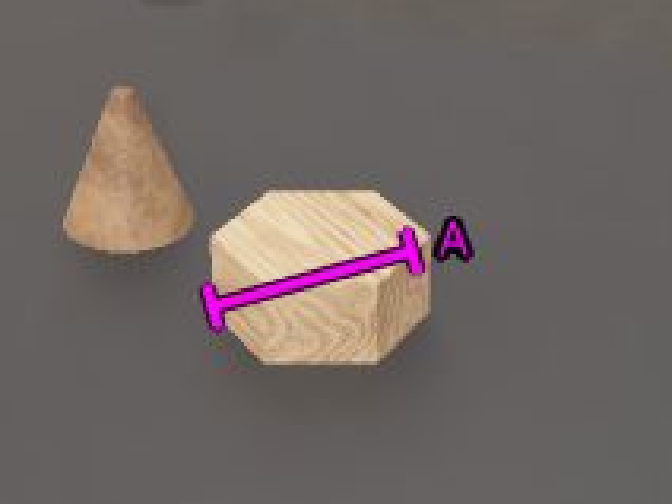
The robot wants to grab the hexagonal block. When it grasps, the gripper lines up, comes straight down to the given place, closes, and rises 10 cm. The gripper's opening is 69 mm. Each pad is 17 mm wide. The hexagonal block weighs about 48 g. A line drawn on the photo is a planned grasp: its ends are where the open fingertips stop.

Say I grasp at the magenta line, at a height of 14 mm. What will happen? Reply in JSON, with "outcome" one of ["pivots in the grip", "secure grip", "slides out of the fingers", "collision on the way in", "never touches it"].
{"outcome": "secure grip"}
